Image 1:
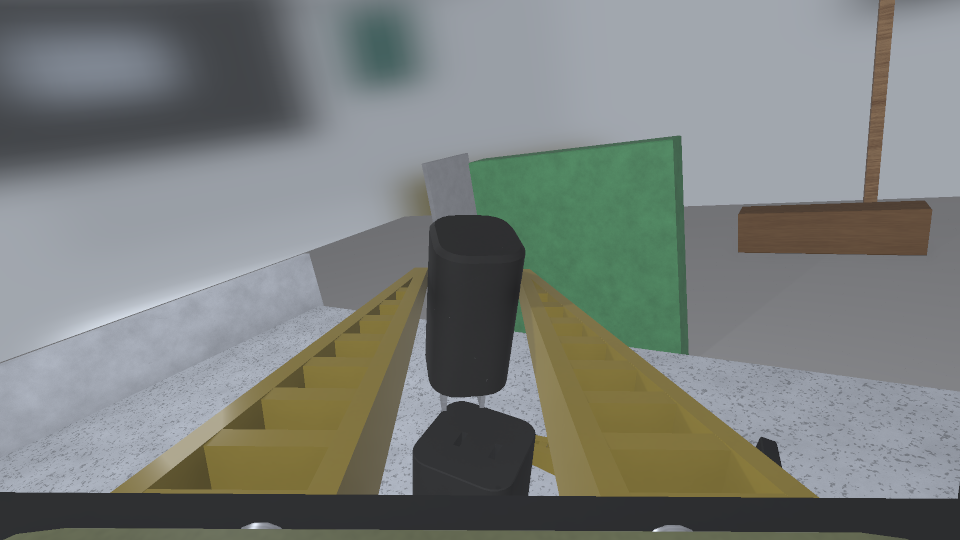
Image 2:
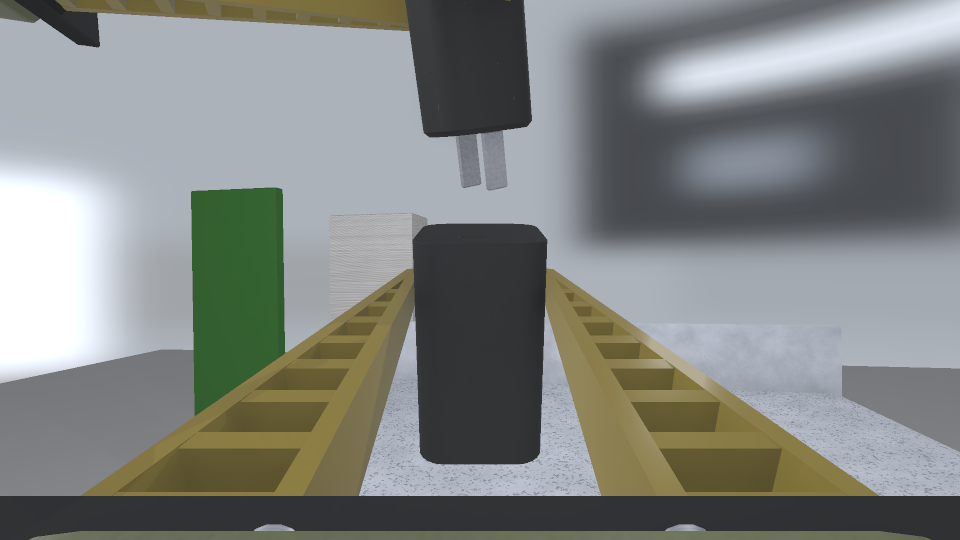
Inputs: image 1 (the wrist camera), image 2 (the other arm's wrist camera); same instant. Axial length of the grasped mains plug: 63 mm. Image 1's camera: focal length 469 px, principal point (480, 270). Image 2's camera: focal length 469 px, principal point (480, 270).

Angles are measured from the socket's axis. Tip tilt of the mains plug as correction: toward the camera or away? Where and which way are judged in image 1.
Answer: As correction, the tip should be tilted 7.4° toward the camera.
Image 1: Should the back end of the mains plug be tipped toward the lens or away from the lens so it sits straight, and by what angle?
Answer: Away from the lens, 7.4°
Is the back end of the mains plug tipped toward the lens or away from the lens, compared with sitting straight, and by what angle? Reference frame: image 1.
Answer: Toward the lens, 7.4°
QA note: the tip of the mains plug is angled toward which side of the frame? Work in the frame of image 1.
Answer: Left
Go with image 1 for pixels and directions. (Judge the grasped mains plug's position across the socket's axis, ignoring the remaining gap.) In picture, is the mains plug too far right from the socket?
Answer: No
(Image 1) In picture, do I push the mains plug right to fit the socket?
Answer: Yes
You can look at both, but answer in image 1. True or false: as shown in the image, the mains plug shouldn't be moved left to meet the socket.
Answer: True
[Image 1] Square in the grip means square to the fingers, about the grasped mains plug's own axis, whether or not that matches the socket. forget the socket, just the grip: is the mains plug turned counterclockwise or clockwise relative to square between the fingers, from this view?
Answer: counterclockwise
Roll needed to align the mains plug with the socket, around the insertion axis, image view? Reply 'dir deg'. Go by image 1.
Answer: cw 35.3
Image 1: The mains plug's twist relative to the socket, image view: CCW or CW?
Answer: CCW
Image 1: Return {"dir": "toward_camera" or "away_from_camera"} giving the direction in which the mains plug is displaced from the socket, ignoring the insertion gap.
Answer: {"dir": "away_from_camera"}
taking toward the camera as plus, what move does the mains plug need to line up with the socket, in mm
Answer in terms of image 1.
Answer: +6 mm
